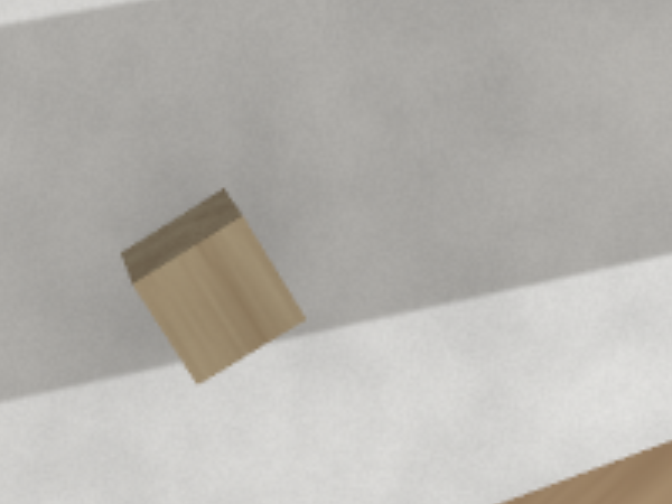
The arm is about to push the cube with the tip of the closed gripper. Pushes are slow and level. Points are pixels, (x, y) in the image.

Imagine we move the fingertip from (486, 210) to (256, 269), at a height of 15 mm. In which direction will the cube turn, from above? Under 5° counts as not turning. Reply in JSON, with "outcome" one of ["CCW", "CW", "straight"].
{"outcome": "straight"}
